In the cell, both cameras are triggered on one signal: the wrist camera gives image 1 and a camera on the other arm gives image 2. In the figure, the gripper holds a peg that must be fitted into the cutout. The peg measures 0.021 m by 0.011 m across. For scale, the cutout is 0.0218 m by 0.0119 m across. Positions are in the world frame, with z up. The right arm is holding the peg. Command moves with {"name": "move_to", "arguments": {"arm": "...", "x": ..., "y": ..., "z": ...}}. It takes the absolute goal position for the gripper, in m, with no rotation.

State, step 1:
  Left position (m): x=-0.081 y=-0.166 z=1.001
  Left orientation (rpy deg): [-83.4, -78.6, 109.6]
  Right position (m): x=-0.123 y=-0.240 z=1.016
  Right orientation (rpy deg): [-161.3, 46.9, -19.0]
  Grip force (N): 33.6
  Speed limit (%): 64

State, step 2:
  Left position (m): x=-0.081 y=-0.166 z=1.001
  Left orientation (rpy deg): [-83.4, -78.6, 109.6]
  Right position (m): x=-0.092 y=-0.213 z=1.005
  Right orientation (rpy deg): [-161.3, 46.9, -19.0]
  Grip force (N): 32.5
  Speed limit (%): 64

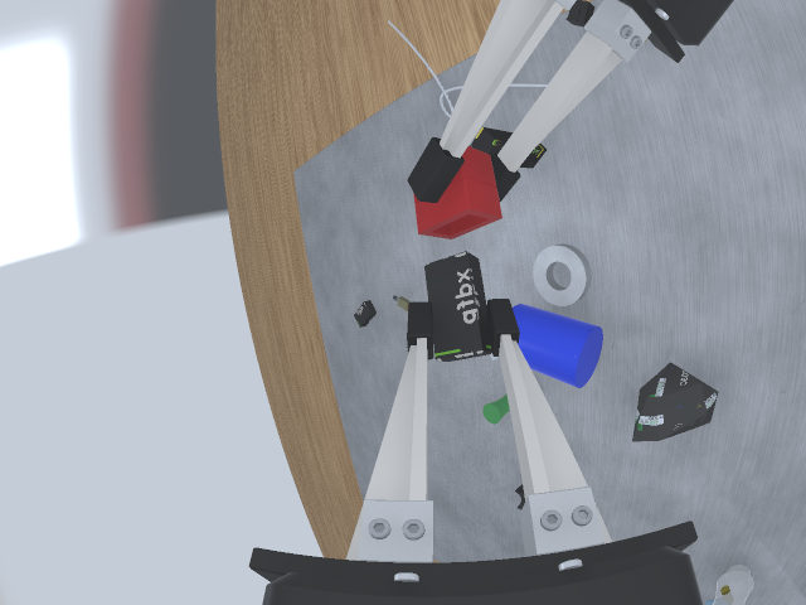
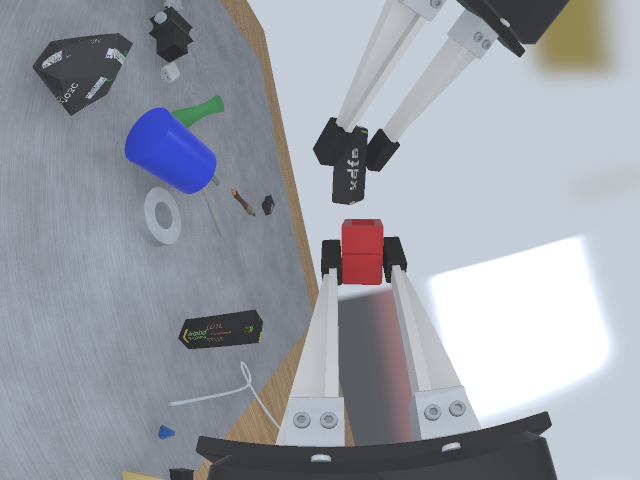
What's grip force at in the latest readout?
32.5 N
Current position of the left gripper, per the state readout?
x=-0.081 y=-0.166 z=1.001
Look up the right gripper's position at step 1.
x=-0.123 y=-0.240 z=1.016
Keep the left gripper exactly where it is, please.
{"name": "move_to", "arguments": {"arm": "left", "x": -0.081, "y": -0.166, "z": 1.001}}
